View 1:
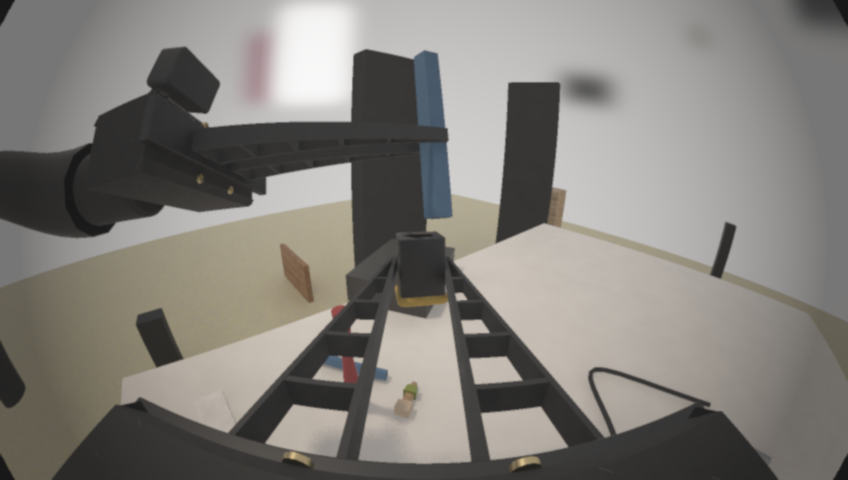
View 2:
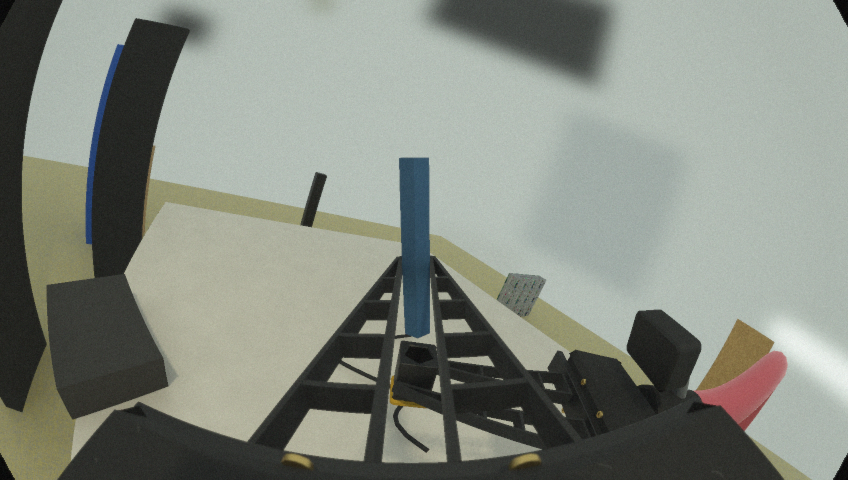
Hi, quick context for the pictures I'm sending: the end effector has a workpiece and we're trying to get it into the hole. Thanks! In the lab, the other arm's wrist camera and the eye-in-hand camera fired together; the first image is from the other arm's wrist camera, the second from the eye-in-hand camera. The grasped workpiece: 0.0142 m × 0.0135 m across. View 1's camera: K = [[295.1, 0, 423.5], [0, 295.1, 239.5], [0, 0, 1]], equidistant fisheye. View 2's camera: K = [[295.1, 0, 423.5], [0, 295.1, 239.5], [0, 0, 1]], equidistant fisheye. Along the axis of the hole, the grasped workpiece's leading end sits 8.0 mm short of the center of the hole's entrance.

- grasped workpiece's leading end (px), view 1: (439, 217)
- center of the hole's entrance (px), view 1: (419, 235)
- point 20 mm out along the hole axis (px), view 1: (418, 194)
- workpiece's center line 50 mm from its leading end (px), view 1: (432, 125)
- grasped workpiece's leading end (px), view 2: (417, 331)
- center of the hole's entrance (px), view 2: (419, 353)
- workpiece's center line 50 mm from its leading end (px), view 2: (415, 248)
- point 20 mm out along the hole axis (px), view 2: (425, 324)
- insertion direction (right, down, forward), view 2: [-0.19, 0.95, 0.25]
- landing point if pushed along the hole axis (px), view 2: (415, 342)
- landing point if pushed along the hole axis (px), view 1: (439, 233)
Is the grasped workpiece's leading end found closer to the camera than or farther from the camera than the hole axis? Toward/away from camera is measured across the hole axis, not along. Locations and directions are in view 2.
farther
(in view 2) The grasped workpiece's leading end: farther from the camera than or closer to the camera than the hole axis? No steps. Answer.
farther
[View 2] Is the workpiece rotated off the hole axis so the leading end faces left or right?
right
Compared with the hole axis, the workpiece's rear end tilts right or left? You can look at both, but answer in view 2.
left
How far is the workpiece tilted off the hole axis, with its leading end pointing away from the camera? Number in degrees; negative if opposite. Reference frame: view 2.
+3
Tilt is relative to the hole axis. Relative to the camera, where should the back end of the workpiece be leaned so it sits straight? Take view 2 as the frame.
Away from the camera
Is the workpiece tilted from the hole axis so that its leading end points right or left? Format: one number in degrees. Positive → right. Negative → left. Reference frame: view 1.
+3
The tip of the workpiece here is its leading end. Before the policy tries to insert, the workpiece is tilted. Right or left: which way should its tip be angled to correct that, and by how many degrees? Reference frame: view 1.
Left, 3 degrees
